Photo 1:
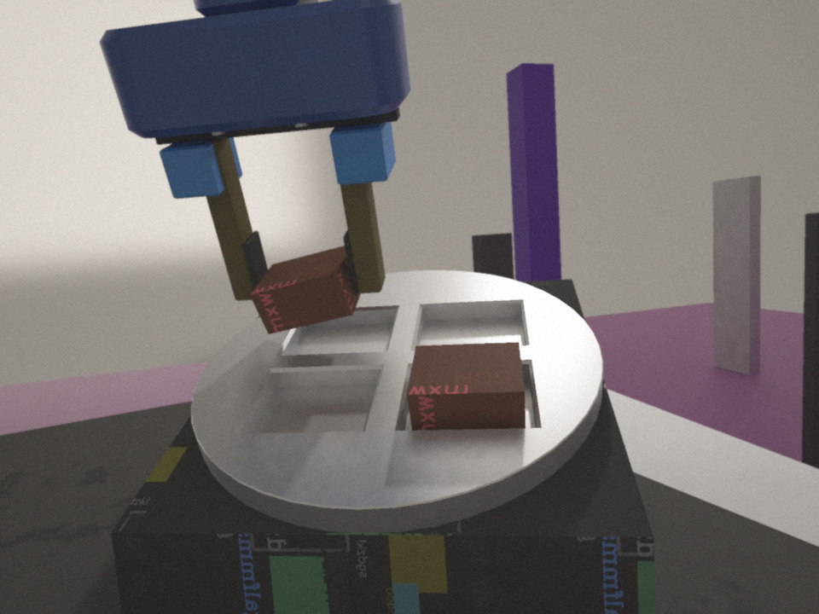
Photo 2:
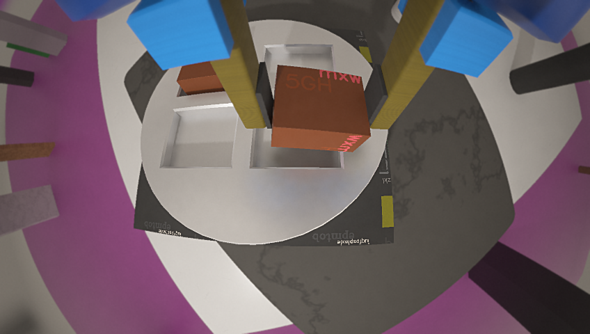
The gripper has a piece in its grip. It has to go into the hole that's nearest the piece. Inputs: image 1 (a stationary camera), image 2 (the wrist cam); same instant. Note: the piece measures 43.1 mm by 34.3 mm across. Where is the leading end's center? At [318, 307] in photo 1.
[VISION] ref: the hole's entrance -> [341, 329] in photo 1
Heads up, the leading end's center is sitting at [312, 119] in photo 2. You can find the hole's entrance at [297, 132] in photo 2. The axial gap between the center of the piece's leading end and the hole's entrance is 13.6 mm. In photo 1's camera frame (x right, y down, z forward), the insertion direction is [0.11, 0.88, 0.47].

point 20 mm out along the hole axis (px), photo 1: [334, 293]
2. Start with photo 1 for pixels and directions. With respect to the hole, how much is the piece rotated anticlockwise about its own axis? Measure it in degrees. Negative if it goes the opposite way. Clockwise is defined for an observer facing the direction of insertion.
1
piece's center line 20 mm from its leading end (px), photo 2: [322, 99]
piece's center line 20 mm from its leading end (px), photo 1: [303, 271]
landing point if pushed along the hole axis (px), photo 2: [311, 130]
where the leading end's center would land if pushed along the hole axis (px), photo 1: [323, 331]
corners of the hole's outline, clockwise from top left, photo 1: [303, 311], [396, 306], [385, 349], [280, 353]
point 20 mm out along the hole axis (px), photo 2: [295, 115]
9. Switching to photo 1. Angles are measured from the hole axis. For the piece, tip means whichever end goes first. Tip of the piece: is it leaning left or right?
Right.
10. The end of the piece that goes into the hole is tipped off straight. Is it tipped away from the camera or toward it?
toward
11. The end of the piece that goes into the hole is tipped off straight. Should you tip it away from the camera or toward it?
away
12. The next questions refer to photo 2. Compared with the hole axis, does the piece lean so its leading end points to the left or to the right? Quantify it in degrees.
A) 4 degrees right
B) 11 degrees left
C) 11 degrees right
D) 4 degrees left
B
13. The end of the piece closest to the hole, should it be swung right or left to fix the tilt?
It should be swung right.
